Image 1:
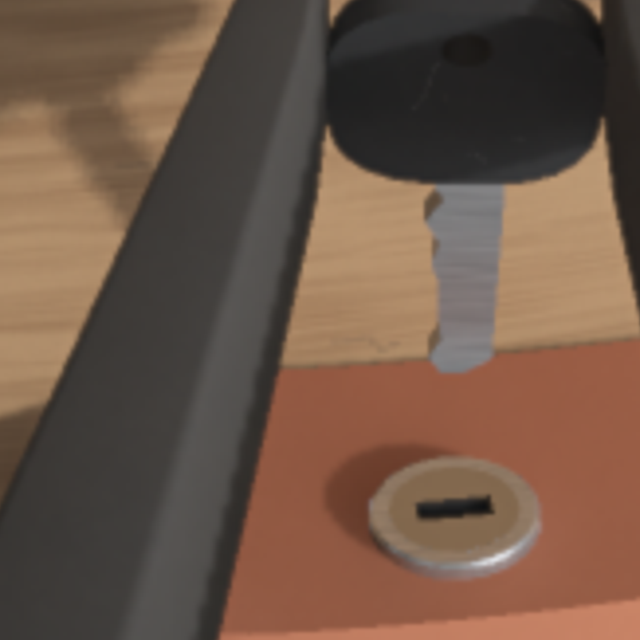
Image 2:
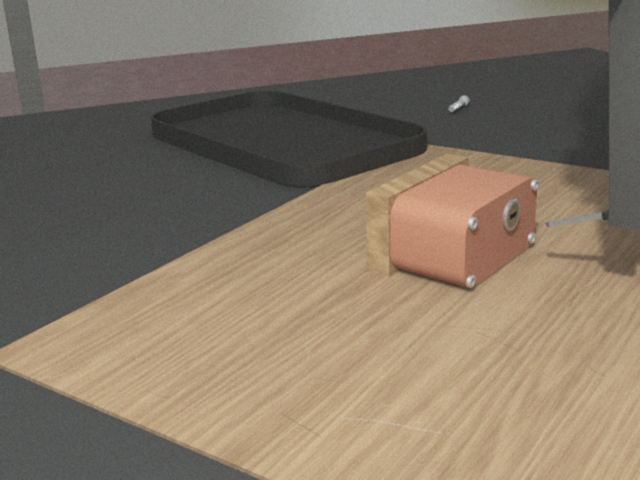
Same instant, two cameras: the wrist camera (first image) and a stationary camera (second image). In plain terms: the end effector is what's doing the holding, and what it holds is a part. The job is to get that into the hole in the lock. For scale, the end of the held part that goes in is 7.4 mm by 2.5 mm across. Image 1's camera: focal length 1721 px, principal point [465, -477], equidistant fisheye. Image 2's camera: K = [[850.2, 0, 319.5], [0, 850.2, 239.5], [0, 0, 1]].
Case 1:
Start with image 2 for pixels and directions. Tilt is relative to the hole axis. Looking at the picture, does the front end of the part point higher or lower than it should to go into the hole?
lower
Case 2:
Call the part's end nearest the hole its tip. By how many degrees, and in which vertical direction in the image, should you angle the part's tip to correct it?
20° up
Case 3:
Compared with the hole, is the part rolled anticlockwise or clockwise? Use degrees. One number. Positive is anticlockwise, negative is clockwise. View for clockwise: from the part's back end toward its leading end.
-7
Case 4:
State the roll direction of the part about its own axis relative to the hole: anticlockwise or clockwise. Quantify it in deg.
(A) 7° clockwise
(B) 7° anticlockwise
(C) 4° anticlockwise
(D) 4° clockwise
A
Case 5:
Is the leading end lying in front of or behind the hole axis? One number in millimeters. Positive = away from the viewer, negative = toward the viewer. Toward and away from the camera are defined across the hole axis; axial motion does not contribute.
0.2
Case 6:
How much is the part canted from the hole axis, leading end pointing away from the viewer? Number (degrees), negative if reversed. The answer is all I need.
8
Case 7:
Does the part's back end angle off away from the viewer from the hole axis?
no
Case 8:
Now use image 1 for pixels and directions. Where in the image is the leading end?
[452, 362]
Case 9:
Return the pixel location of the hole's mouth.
[454, 508]
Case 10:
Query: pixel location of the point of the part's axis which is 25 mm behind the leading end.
[459, 220]
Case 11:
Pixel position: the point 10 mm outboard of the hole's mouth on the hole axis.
[453, 439]
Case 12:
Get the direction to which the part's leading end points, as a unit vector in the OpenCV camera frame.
[-0.03, 0.85, 0.53]
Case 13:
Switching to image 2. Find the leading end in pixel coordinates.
[547, 224]
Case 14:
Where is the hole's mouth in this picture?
[513, 215]
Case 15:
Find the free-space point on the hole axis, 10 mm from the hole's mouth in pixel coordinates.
[530, 219]
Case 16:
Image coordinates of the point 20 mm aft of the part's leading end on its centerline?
[582, 218]
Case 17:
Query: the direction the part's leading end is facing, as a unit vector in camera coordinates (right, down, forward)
[-0.72, 0.14, 0.68]
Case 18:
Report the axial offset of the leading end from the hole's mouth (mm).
19.6 mm
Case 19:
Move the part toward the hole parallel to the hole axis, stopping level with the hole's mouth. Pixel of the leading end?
[513, 217]
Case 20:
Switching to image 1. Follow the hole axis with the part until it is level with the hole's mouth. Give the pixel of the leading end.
[455, 503]
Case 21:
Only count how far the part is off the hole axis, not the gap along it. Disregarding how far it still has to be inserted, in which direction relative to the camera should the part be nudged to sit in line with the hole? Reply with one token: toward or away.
toward
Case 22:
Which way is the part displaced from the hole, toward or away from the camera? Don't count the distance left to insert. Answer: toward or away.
away
